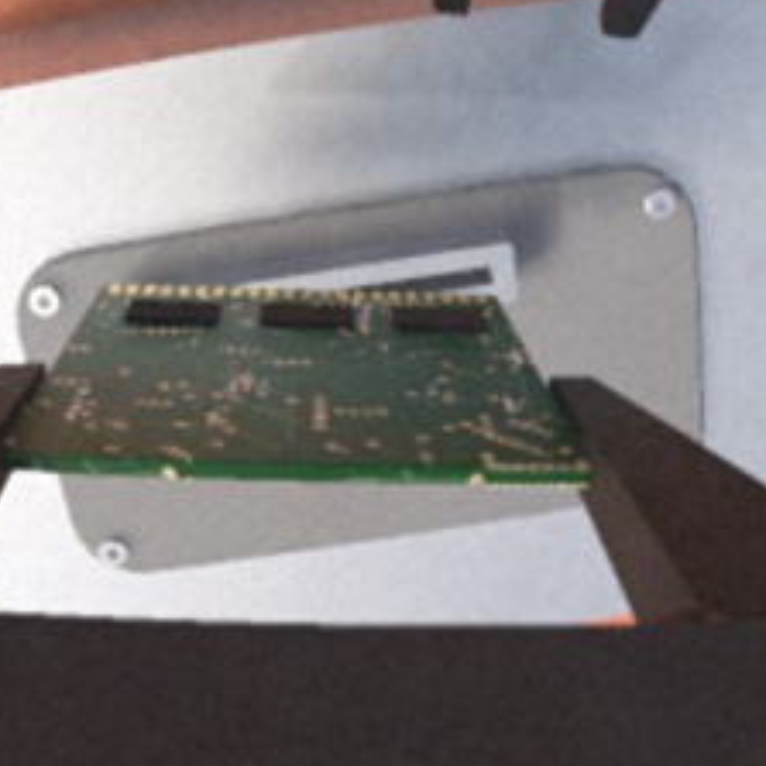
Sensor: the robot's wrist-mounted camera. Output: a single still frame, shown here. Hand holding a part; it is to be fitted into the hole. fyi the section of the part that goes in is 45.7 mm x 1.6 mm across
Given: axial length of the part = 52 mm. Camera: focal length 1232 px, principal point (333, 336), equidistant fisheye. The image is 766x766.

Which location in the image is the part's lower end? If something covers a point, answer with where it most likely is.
(299, 295)
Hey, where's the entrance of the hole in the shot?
(312, 303)
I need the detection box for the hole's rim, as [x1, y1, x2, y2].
[131, 266, 494, 340]
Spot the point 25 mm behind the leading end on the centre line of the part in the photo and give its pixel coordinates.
(297, 362)
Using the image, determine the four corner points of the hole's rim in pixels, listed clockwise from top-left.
(131, 323), (492, 266), (494, 283), (135, 340)
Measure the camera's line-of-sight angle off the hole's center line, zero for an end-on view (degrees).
22
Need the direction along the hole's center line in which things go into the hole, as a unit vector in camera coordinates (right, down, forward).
[-0.04, -0.39, 0.92]
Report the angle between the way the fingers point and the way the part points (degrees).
0
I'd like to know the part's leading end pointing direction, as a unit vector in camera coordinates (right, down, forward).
[-0.02, -0.29, 0.96]
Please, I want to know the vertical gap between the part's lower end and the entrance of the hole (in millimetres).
11.8
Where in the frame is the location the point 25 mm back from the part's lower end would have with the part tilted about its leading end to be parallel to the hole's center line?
(303, 388)
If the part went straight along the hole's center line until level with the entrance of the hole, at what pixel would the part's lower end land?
(298, 261)
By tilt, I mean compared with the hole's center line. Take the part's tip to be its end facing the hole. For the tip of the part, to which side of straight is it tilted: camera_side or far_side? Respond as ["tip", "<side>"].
["tip", "far_side"]
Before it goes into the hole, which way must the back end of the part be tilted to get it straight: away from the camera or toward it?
The back end must be tilted 6° away from the camera.
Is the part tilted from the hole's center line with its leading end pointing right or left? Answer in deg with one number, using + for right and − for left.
1
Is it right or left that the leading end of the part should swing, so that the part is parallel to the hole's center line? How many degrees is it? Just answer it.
1° left
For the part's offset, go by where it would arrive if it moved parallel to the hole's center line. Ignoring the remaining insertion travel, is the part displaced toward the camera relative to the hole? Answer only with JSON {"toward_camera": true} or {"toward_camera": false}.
{"toward_camera": true}
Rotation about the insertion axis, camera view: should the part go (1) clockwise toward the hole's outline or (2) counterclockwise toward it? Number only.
2
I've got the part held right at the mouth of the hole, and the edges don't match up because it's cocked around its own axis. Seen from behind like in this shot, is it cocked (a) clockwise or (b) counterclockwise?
a
